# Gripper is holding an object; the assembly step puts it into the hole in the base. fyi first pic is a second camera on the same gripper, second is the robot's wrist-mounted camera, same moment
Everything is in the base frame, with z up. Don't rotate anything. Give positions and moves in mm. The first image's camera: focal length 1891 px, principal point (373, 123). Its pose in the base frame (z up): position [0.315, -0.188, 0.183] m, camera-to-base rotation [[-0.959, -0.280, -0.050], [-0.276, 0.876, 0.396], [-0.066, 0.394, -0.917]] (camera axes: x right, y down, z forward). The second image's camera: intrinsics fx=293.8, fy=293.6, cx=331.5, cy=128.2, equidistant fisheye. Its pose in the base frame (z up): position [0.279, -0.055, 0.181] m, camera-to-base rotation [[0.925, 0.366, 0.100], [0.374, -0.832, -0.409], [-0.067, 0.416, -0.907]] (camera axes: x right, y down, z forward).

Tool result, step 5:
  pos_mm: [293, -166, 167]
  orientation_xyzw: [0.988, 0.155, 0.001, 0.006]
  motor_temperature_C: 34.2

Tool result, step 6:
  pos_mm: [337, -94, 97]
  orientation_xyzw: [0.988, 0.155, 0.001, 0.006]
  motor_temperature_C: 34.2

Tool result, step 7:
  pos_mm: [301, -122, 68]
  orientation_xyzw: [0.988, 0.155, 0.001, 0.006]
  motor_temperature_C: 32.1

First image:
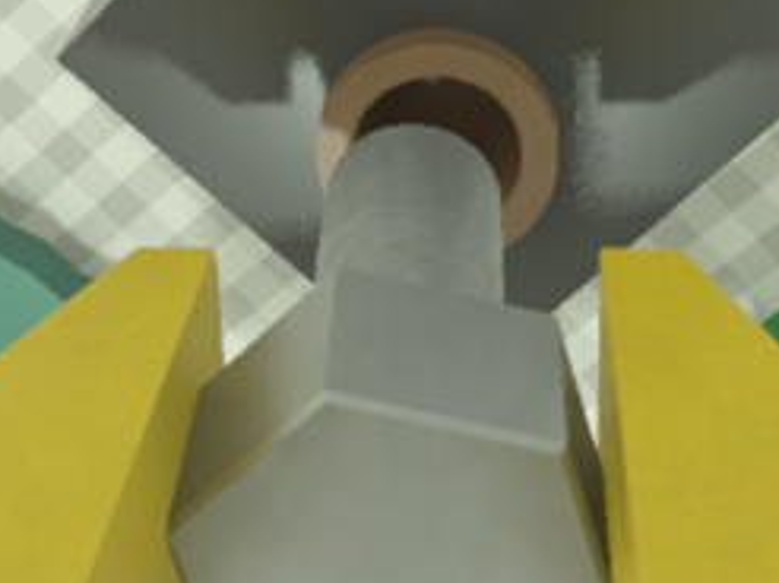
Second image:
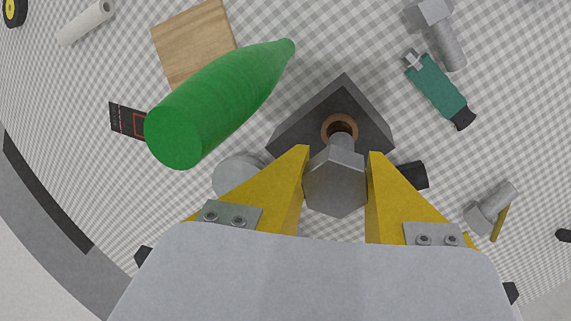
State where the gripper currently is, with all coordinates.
[301, -122, 68]
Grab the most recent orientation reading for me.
[0.988, 0.155, 0.001, 0.006]
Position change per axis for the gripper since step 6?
[-36, -28, -29]
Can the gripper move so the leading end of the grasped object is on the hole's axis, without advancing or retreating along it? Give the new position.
[299, -122, 68]
